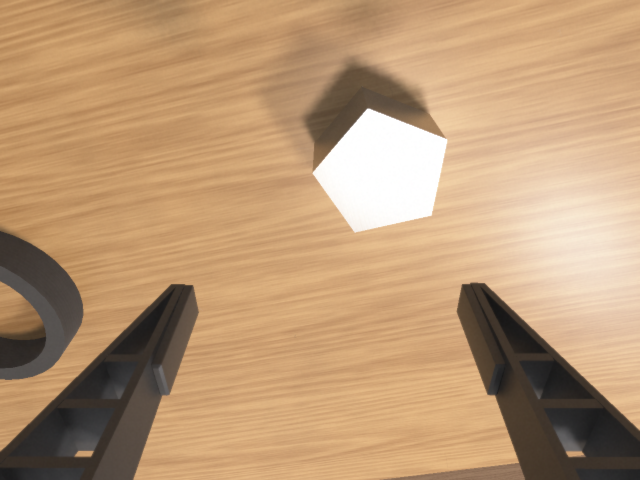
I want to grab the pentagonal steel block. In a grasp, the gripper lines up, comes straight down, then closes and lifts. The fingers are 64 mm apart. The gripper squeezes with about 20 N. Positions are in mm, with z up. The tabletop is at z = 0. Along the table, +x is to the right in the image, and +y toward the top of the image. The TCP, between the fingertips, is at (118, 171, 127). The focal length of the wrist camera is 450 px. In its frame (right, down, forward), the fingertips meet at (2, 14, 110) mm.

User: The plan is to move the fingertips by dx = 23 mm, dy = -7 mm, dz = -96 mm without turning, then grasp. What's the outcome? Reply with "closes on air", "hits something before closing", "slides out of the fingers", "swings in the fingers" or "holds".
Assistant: holds

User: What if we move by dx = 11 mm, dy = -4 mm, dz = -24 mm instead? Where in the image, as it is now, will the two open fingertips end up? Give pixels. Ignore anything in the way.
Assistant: (254, 257) and (472, 255)

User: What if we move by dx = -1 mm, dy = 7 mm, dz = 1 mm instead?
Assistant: (186, 278) and (459, 276)

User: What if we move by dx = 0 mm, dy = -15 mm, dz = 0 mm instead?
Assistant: (204, 342) and (449, 341)

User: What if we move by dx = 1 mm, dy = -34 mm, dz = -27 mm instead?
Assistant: (232, 326) and (423, 325)
